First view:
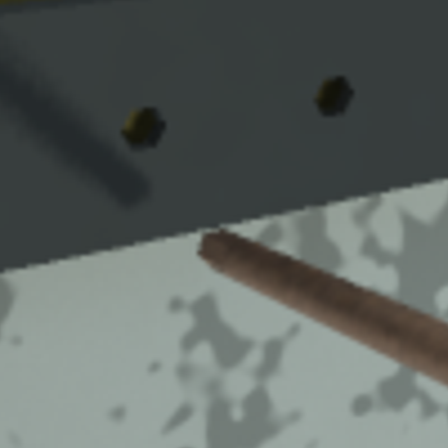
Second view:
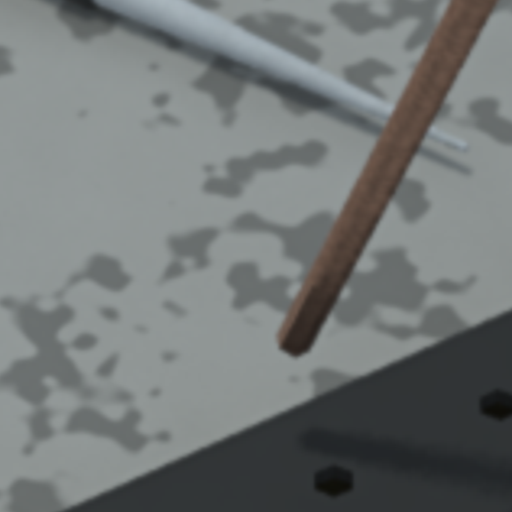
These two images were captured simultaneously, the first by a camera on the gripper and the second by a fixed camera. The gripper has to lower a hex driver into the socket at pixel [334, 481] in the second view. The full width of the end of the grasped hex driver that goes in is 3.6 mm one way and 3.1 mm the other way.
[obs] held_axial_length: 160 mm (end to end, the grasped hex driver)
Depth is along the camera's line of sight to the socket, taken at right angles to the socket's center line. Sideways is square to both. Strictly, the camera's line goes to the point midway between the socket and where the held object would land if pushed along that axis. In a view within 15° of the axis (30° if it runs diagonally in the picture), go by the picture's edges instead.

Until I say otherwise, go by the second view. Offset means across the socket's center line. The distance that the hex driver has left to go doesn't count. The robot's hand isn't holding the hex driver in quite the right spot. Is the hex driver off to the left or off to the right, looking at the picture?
It's off to the left.
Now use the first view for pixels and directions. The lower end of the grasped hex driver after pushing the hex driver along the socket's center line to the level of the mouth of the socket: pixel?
(145, 207)
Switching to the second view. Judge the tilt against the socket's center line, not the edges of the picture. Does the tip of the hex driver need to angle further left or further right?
Further right
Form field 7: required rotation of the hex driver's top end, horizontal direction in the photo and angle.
Left, 20°
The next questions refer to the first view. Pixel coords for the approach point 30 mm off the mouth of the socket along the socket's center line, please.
(329, 227)
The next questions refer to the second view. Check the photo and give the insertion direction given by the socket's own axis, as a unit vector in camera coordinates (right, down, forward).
[0.06, 0.72, 0.70]
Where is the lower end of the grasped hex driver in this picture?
(292, 344)
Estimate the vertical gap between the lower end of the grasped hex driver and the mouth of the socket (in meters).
0.0125
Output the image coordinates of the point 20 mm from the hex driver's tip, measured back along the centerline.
(363, 209)
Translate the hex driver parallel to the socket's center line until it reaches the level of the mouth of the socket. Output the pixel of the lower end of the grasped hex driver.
(295, 433)
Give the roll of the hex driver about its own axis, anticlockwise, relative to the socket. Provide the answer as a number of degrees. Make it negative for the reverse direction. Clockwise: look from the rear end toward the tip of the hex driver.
9
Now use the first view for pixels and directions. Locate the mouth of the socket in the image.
(144, 129)
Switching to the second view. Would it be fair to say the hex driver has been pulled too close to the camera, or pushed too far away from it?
pushed
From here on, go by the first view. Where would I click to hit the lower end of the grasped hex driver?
(217, 248)
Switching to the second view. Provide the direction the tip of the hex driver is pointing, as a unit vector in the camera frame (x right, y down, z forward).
[-0.29, 0.63, 0.72]
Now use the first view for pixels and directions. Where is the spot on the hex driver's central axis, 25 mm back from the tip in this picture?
(293, 283)
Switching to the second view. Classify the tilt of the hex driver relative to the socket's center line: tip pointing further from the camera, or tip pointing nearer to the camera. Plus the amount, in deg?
5° further
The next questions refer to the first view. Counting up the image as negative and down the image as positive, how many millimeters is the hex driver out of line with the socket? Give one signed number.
+5.9 mm
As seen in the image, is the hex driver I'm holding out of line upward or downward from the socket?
downward
